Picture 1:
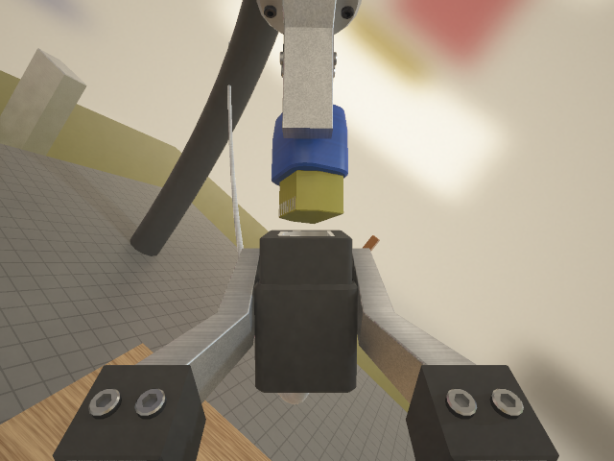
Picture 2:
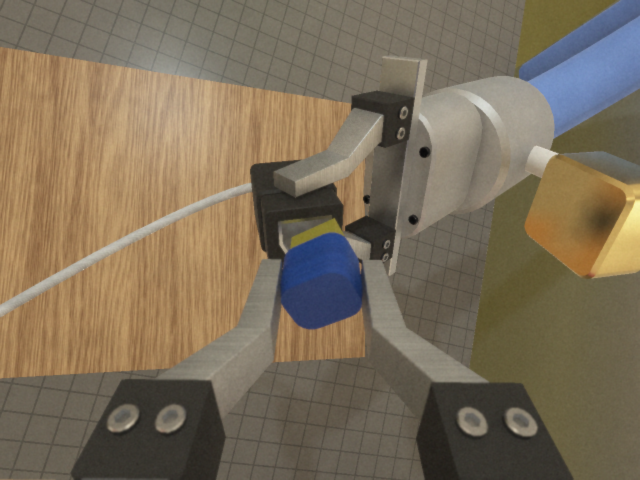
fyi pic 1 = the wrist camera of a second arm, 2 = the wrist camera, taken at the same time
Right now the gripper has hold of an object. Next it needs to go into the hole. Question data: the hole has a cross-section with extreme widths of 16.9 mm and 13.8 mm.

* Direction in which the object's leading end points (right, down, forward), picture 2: [0.01, -0.53, 0.85]
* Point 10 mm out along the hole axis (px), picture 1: (305, 200)
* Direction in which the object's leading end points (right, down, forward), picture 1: [-0.01, 0.98, -0.19]
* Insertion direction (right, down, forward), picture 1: [0.00, 1.00, 0.07]
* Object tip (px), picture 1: (308, 217)
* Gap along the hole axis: 5.2 mm
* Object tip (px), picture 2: (321, 242)
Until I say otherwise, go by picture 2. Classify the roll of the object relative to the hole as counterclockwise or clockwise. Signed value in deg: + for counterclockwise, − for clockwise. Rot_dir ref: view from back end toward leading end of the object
28
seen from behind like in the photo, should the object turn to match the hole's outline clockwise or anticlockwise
clockwise
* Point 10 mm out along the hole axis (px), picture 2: (312, 253)
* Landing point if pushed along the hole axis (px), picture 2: (318, 234)
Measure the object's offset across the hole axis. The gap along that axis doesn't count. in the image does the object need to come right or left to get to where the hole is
left
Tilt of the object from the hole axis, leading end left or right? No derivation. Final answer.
Right
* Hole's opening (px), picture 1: (305, 233)
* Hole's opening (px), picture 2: (305, 237)
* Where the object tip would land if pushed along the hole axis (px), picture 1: (308, 235)
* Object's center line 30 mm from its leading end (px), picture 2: (321, 300)
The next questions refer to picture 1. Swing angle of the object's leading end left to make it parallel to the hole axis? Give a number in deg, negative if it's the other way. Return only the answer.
-1
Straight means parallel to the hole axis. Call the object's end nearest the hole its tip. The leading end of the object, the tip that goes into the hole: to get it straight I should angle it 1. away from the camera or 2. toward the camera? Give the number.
1
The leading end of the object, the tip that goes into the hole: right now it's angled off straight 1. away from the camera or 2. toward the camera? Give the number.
2
